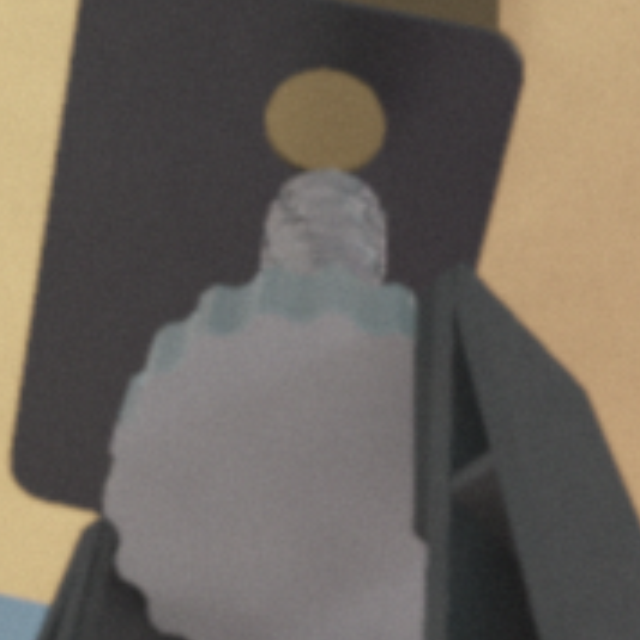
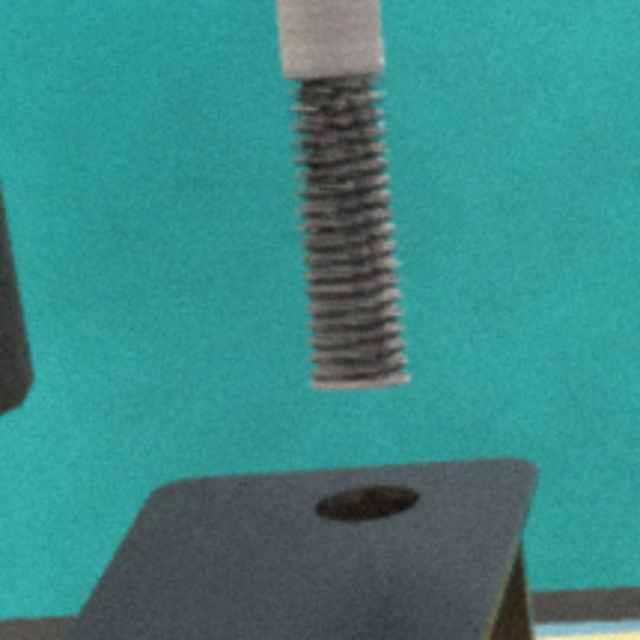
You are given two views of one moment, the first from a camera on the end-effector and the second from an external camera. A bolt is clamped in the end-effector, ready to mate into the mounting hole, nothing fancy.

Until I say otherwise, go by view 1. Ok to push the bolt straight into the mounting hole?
No. Swing the bolt's back end 10.9° farther from the camera, pivoting on its tip. Move the bolt 2 mm left and 4 mm closer to the camera. Then push it straight in.
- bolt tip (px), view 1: (325, 222)
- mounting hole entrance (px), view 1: (324, 124)
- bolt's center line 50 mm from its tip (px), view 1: (314, 392)
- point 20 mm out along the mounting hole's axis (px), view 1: (309, 204)
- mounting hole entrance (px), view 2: (366, 503)
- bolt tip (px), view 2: (360, 384)
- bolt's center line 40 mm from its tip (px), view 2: (331, 40)
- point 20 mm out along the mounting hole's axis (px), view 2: (344, 345)
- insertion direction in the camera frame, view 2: [0.07, 0.90, 0.43]
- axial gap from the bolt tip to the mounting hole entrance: 16 mm
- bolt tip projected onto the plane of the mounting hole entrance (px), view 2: (379, 512)
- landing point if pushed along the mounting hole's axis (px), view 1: (336, 157)
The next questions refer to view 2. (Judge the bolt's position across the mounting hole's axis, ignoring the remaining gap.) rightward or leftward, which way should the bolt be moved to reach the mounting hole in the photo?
leftward
